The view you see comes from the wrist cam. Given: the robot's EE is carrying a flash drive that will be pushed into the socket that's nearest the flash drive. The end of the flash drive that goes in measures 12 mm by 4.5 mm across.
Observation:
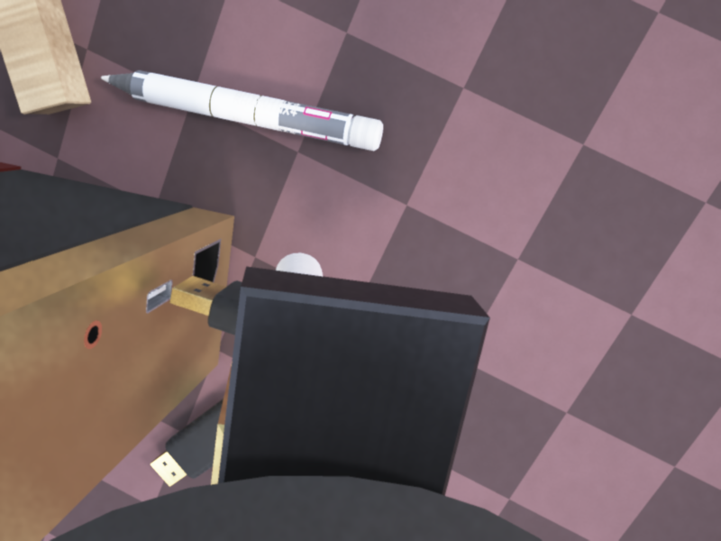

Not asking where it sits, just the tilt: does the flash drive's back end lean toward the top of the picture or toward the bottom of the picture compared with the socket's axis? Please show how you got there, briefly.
Tip at (180, 288)
10 mm back along its center line: (215, 300)
If it were straight, that would be at (215, 296)
The difference has a component of 3.2 px toward the bottom of the picture
At about 3.73 px/mm, that's 3.2 / 3.73 = 0.9 mm
Its back end leans asin(0.9 / 10) = 5° that way, so its tip points toward the top of the picture
So: down
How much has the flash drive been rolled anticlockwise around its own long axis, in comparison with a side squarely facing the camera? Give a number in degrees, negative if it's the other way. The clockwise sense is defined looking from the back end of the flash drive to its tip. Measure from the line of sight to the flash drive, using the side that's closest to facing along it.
24
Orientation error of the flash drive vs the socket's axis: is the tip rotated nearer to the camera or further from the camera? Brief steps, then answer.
Tip at (180, 288)
10 mm back along its center line: (215, 300)
If it were straight, that would be at (215, 296)
The difference has a component of 0.7 px further from the camera
At about 1.32 px/mm, that's 0.7 / 1.32 = 0.5 mm
Its back end leans asin(0.5 / 10) = 3° that way, so its tip points nearer to the camera
So: nearer
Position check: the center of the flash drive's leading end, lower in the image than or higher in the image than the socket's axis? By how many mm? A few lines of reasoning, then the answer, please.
Tip at (180, 288), socket at (159, 295)
Gap along the axis ≈ 5.3 mm
Pushed straight in, it lands at (162, 284)
Its miss has a component of 11.8 px toward the top of the picture
Scale that way ≈ 3.7 px/mm
Offset = 11.8 / 3.7 = 3.2 mm
So: 3.2 mm higher
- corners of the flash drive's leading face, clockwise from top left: (171, 287), (192, 275), (189, 289), (168, 303)
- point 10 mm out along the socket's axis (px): (193, 304)
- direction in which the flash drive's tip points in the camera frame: [-0.95, -0.30, 0.09]
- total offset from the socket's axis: 3.2 mm
